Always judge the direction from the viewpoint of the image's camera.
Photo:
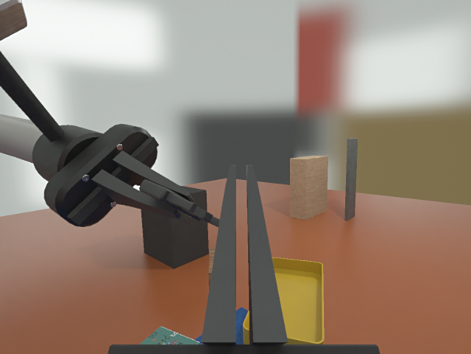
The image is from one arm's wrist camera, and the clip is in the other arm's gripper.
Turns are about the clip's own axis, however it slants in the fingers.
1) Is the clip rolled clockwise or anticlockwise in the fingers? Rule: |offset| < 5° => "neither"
Anticlockwise
